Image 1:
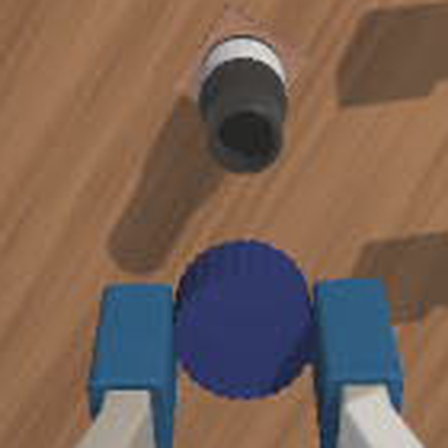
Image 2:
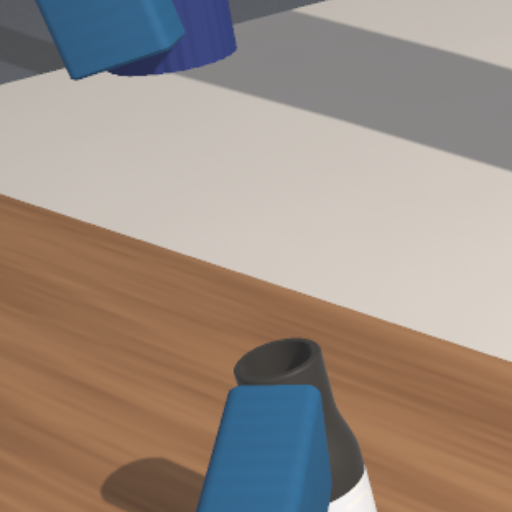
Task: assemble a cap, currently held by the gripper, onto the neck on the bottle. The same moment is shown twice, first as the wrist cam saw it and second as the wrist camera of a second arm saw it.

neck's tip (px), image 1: (245, 141)
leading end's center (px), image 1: (242, 300)
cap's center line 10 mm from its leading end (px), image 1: (243, 332)
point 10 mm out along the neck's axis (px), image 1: (246, 160)
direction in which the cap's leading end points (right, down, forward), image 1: [0.01, -0.34, 0.94]
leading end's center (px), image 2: (172, 58)
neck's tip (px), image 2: (276, 358)
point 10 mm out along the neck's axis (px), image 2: (262, 307)
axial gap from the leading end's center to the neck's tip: 54.7 mm
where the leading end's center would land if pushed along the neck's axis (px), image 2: (256, 356)
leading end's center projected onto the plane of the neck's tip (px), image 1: (236, 160)
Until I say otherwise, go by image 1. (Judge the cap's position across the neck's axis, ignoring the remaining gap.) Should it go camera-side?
Yes.
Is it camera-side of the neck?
No.
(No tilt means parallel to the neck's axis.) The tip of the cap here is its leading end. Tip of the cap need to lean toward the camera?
Yes
